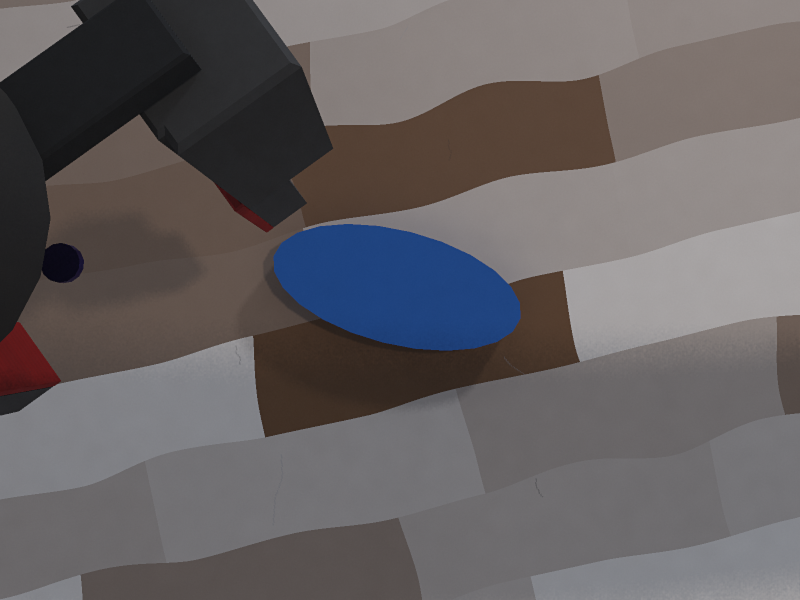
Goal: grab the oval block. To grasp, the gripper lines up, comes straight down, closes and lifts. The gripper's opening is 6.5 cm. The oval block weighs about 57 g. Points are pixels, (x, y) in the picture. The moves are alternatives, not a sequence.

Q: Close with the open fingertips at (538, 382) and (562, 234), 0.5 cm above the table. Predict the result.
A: The fingers miss it, and close on air.

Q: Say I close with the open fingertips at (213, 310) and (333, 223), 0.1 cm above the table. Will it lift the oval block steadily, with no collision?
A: No.

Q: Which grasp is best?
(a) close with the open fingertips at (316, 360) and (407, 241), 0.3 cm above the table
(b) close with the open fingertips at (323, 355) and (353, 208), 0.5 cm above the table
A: (b)

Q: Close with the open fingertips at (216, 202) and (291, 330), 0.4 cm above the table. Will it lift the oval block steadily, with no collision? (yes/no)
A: no

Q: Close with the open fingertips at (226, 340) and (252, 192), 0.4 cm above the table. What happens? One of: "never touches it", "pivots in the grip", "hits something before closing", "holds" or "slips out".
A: never touches it

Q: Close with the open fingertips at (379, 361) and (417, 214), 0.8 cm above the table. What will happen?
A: It's held firmly, and lifts cleanly.
